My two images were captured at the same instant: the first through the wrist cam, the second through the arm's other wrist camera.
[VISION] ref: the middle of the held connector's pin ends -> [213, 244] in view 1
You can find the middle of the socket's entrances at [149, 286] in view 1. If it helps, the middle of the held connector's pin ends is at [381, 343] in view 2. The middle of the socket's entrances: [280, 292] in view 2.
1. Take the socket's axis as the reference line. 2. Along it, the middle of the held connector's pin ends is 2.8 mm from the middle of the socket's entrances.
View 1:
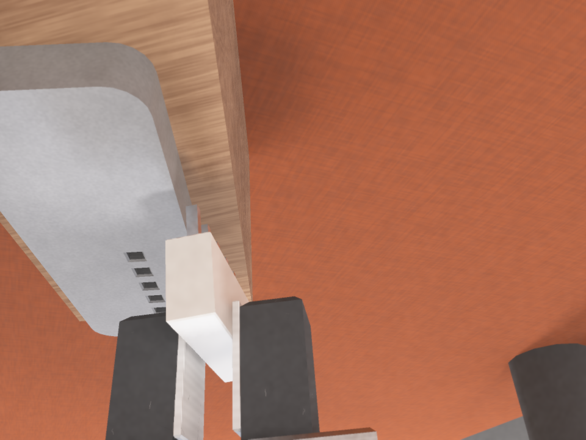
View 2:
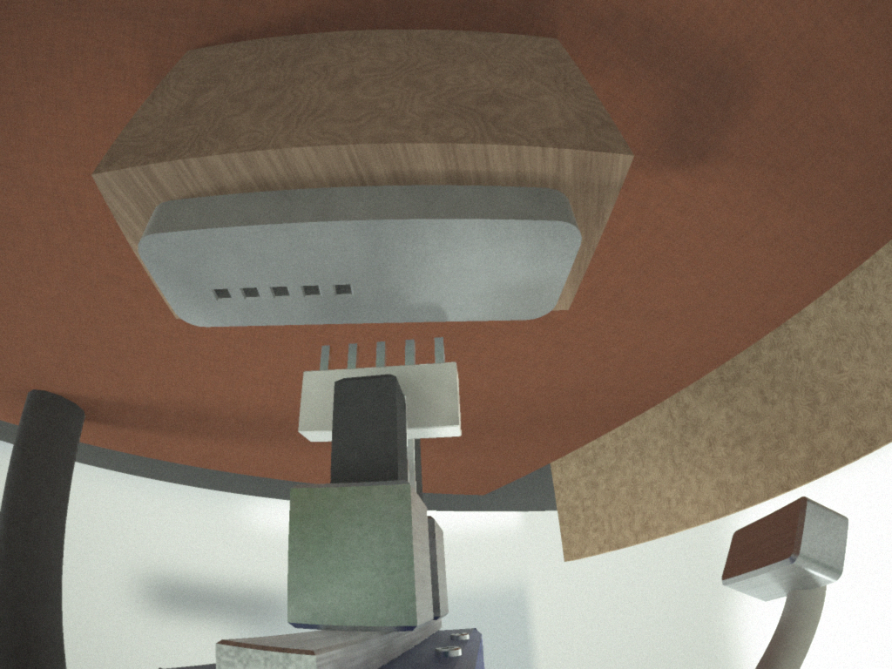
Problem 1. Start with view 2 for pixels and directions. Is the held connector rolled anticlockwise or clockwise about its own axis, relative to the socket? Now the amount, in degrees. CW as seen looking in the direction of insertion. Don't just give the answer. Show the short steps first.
Across its leading end, its midline runs from [323, 347] to [443, 339]
Matched to the socket, that would run from [321, 343] to [443, 343]
So it's rolled about 9° anticlockwise
Answer: 9° anticlockwise
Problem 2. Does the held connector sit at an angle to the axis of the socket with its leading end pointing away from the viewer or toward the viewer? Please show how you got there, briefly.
If it were straight, the held connector would be seen about 58° from end-on
It's seen about 62° from end-on
Its tail end leans 62 - 58 = 4° away from the viewer, so its leading end points toward the viewer
Answer: Toward
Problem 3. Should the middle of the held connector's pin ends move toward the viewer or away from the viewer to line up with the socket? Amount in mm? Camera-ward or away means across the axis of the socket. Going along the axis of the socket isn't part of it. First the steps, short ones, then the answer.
View 2: leading end at [381, 343], socket at [280, 292]
View 1: leading end at [213, 244], socket at [149, 286]
Let g be the gap along the axis, d the offset away from view 2's camera, and s the offset to the right in view 2
s ≈ 27.9 mm
In view 2 it looks 8.9 mm out along the axis: 0.8 g + 0.59 d - 0.09 s = 8.9
In view 1 it looks 13.7 mm across the axis (right is positive): 1.0 d - 0.06 s = 13.7
Solving: g = 2.9 mm, d = 15.4 mm
Answer: 15.4 mm toward
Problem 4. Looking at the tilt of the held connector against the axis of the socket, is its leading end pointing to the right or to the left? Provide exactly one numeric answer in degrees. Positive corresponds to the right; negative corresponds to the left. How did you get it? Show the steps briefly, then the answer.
Leading end at [381, 343]
10 mm back along its center line: [380, 376]
If it were straight, that would be at [381, 375]
The difference has a component of 0.5 px to the left
At about 3.71 px/mm, that's 0.5 / 3.71 = 0.1 mm
Its tail end leans asin(0.1 / 10) = 1° that way, so its leading end points to the right
Answer: 1
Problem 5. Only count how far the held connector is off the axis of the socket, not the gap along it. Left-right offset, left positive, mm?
-27.9 mm
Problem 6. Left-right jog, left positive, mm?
27.9 mm
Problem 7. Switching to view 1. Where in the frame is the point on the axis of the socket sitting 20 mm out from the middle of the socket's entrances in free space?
[143, 357]
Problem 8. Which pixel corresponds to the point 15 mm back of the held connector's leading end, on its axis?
[217, 303]
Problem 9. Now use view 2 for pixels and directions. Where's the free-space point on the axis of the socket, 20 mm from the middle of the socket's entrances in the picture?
[269, 362]
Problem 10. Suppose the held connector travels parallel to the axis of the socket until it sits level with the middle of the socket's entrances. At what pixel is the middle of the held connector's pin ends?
[381, 335]
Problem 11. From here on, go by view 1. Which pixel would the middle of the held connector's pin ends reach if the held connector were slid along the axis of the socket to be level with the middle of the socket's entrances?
[213, 234]
